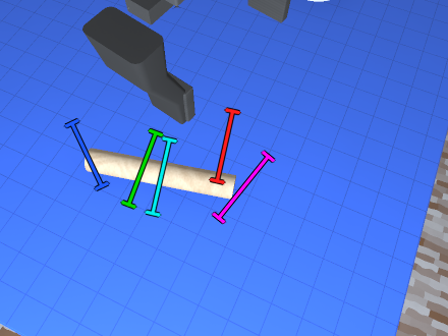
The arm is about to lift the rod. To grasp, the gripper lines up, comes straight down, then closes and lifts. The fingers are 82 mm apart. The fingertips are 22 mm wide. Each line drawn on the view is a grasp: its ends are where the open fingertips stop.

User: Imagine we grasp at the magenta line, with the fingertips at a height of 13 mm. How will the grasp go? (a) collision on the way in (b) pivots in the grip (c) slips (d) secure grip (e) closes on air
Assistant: c
